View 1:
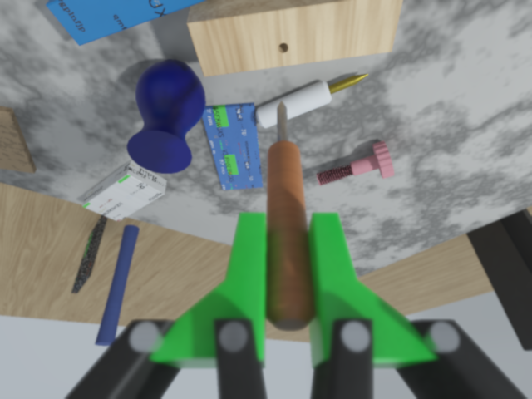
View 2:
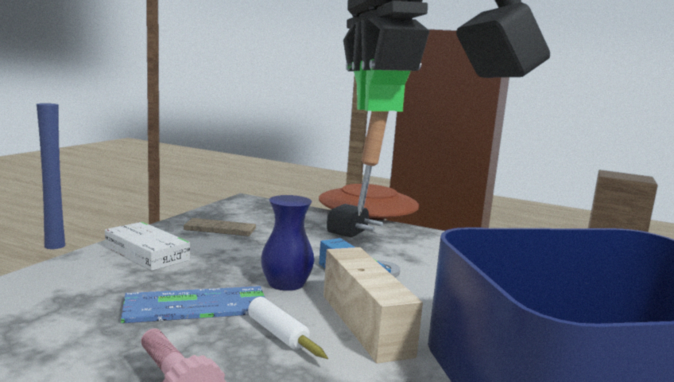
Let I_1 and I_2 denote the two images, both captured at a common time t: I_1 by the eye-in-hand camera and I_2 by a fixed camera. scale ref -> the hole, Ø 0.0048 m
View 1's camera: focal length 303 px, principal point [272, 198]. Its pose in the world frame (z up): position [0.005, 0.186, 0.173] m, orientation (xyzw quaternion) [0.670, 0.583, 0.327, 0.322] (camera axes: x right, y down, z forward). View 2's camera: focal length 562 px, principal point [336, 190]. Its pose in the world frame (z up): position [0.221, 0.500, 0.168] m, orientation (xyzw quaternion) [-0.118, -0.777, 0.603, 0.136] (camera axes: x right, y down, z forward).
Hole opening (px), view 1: [283, 48]
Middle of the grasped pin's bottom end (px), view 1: [281, 101]
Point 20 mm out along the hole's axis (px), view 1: [287, 72]
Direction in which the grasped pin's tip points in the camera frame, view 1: [0.00, -0.72, 0.69]
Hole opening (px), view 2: [361, 269]
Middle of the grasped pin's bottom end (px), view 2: [359, 215]
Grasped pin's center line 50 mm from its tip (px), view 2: [374, 137]
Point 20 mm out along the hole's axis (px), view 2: [363, 240]
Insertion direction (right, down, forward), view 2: [-0.07, 0.97, 0.24]
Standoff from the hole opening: 3.5 cm
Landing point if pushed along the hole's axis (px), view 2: [354, 267]
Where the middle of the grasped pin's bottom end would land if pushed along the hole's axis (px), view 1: [275, 55]
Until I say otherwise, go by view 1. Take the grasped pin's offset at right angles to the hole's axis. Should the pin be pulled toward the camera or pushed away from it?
pulled
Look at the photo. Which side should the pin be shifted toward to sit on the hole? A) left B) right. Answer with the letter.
B
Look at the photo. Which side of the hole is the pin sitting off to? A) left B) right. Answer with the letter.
A
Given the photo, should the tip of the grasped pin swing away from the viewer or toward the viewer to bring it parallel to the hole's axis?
Toward
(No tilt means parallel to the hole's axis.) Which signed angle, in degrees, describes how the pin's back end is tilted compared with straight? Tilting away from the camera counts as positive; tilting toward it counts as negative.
-9°
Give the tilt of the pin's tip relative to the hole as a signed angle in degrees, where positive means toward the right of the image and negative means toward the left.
+2°
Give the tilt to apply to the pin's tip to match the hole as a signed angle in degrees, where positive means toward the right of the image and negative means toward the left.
-2°
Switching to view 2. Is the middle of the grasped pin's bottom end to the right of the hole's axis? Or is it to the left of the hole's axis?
Left
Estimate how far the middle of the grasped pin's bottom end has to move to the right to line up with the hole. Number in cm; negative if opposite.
0.4
